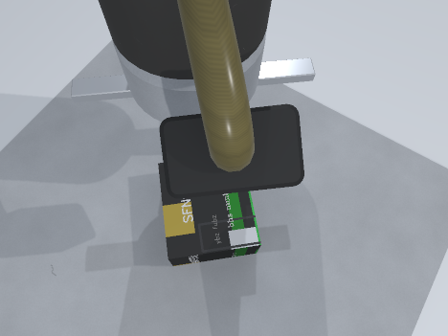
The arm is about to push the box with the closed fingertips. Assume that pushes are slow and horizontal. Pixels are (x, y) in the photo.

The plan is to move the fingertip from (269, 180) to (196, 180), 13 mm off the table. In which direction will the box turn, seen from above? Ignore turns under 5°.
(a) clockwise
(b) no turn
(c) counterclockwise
c
